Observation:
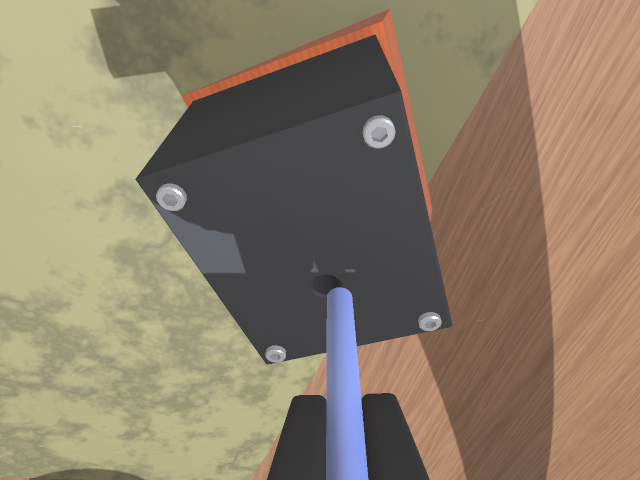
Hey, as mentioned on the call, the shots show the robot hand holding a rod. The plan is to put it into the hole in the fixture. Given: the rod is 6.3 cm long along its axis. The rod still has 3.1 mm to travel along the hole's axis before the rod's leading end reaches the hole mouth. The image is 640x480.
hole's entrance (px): (326,286)
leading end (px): (339,297)
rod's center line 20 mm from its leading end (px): (342,358)
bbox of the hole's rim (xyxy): [312, 276, 339, 296]
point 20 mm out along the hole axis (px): (326,355)
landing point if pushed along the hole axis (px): (339,288)
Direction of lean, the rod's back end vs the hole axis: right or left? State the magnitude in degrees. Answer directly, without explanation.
0.2° left
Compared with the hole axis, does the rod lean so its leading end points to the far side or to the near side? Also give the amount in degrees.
10.0° to the far side
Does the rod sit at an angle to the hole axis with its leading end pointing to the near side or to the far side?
far side
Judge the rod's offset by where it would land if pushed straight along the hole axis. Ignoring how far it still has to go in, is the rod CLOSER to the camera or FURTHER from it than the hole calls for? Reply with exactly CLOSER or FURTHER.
FURTHER
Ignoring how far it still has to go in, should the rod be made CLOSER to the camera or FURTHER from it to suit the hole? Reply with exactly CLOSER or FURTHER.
CLOSER
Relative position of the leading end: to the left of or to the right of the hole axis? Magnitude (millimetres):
3.2 mm right
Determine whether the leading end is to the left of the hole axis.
no
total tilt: 10.0°
